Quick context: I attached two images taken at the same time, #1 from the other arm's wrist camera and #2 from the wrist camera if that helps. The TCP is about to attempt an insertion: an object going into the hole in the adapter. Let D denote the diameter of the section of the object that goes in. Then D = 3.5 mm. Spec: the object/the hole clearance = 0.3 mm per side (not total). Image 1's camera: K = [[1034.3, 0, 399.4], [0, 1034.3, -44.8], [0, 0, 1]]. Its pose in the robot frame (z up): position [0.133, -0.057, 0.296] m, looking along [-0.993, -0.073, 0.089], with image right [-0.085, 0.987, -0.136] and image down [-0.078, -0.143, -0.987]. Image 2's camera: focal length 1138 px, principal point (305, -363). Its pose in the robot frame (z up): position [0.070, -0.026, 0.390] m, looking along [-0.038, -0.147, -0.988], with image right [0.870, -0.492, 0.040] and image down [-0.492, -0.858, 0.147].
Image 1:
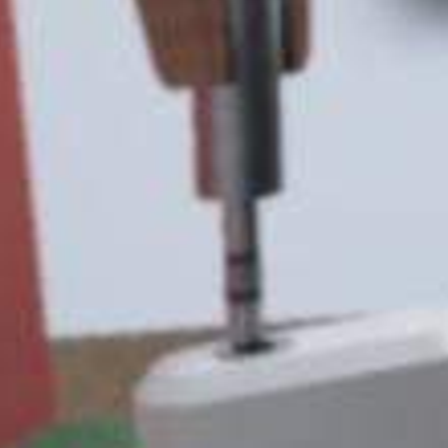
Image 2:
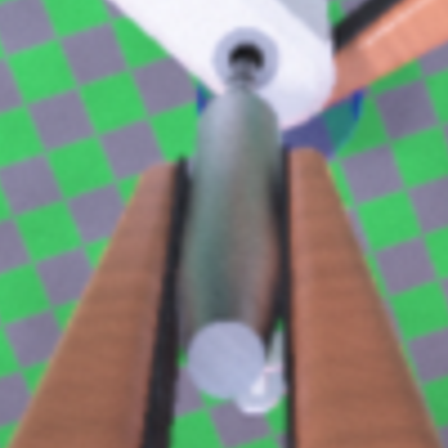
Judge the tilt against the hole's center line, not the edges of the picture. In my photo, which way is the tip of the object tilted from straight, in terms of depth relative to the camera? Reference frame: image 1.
Away from the camera
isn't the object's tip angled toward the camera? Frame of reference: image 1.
no
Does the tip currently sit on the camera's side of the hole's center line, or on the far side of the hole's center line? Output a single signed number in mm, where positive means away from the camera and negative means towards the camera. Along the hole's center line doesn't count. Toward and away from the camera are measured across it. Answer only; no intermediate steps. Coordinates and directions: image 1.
1.4
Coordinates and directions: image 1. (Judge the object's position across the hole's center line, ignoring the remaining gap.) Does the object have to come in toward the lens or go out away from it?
in
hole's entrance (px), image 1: (254, 348)
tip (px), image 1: (245, 342)
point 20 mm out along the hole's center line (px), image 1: (231, 131)
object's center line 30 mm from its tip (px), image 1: (234, 23)
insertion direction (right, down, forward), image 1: [0.12, 0.99, -0.09]
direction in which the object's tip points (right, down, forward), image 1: [0.04, 1.00, -0.03]
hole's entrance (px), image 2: (246, 59)
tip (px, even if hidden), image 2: (242, 73)
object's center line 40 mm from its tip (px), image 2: (230, 290)
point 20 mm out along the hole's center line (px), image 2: (242, 164)
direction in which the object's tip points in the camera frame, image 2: [-0.03, -0.04, 1.00]
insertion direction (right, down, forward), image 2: [-0.03, -0.13, 0.99]
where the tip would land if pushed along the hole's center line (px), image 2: (242, 72)
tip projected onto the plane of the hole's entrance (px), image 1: (245, 345)
